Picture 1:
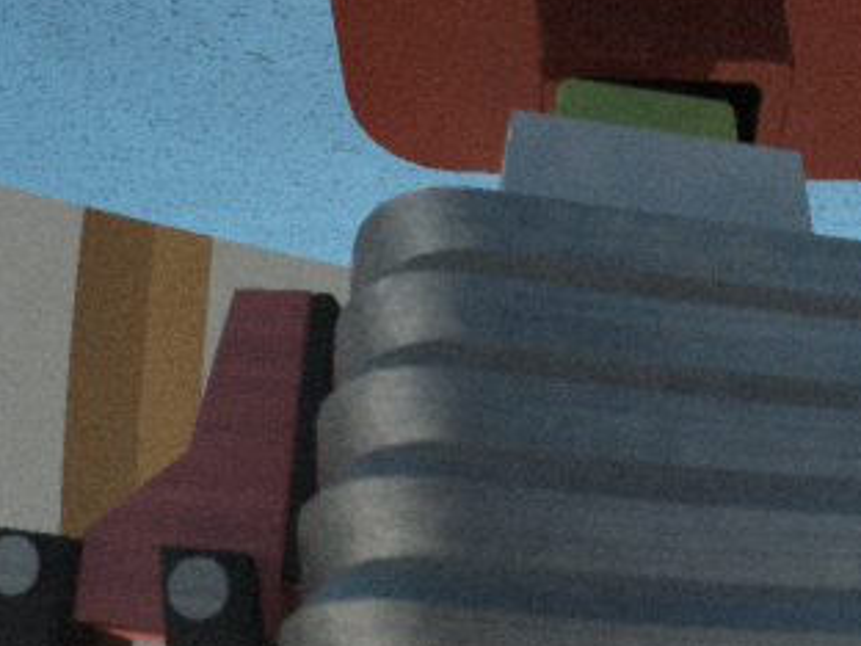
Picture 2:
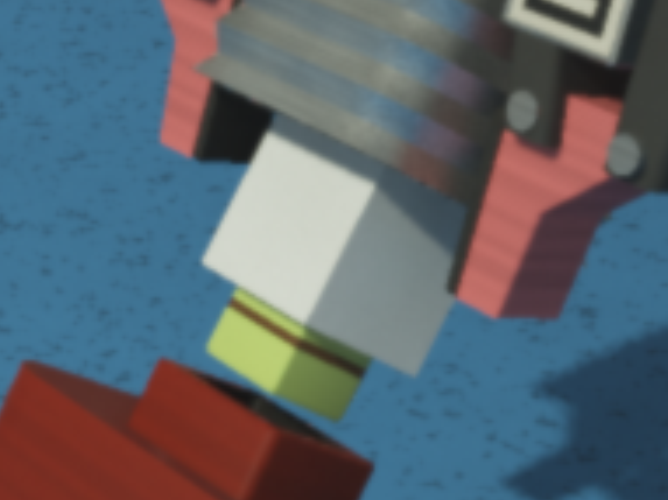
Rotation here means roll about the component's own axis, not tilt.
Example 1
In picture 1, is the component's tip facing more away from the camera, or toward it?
Away
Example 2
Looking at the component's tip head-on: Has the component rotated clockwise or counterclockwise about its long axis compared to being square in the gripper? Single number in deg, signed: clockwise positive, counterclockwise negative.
-11
